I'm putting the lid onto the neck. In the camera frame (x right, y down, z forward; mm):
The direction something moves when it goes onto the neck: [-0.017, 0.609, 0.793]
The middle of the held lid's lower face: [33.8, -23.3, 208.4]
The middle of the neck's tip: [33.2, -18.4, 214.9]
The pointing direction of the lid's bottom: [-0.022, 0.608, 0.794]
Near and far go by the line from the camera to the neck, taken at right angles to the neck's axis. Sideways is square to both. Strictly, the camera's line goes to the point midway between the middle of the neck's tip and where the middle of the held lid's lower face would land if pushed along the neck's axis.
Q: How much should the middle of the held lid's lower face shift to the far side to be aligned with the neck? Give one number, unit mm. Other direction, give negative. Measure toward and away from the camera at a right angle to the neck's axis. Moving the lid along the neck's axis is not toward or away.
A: 0.0
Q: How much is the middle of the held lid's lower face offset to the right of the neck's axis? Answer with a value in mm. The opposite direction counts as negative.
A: +0.5
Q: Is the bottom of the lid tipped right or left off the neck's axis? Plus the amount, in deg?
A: 0°
